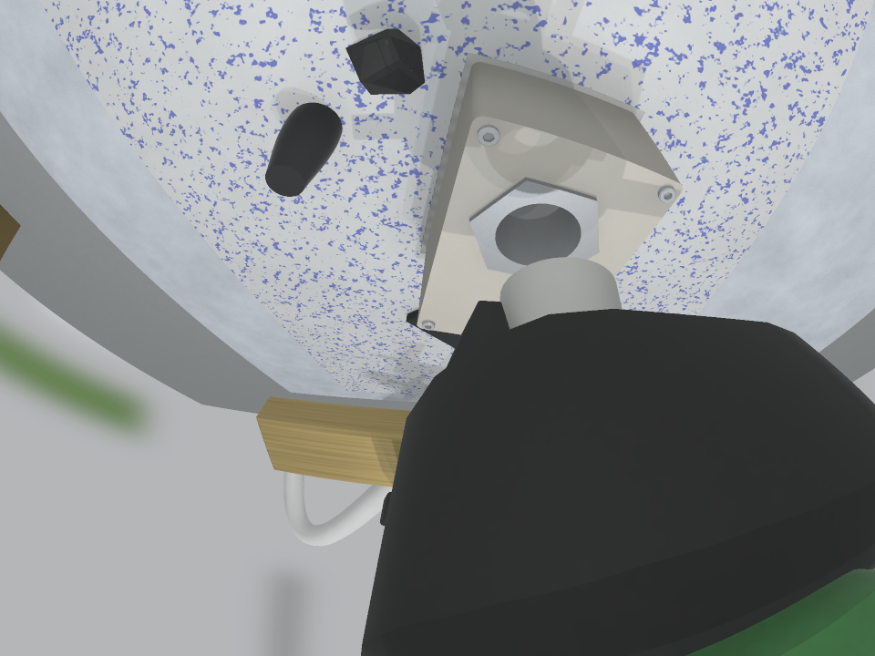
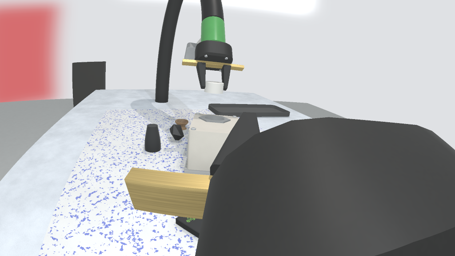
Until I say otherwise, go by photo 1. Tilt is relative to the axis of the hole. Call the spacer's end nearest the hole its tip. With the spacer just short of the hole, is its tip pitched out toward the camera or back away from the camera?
Out toward the camera

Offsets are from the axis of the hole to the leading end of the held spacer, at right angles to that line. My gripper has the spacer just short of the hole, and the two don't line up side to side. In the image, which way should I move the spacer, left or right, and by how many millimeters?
Left, 3.5 mm

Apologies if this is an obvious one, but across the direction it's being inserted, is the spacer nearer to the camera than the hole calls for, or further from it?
nearer
